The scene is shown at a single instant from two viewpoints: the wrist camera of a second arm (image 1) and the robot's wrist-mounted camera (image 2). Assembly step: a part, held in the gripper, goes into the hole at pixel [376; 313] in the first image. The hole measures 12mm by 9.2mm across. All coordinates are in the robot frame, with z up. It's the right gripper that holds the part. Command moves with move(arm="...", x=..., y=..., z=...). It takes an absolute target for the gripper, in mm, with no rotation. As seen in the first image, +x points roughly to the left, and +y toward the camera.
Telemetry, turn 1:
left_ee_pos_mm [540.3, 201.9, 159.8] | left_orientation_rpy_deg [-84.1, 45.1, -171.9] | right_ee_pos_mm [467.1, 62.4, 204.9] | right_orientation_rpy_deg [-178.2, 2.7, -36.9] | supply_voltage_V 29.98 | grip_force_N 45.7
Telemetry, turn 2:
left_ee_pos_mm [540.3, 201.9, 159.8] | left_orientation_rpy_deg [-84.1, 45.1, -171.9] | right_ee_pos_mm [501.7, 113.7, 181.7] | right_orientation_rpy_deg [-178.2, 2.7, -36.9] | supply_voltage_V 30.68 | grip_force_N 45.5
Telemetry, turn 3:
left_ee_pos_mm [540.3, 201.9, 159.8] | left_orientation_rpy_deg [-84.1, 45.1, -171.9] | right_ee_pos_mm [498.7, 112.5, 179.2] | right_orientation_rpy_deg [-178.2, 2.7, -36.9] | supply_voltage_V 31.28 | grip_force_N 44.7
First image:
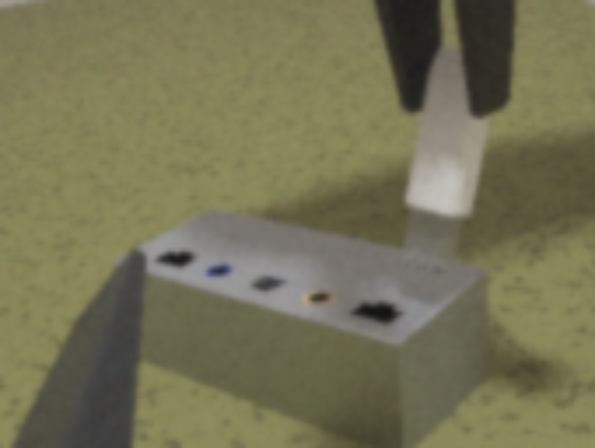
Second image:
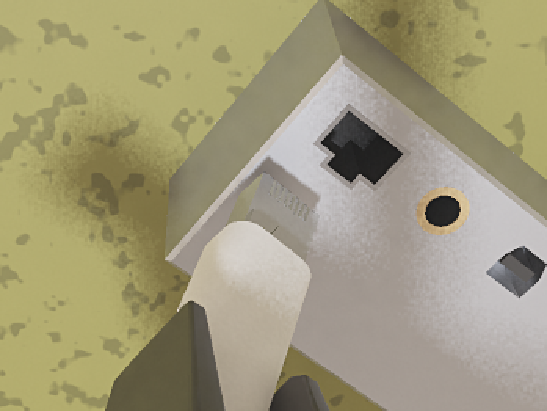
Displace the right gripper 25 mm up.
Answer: move(arm="right", x=498.7, y=112.5, z=204.2)
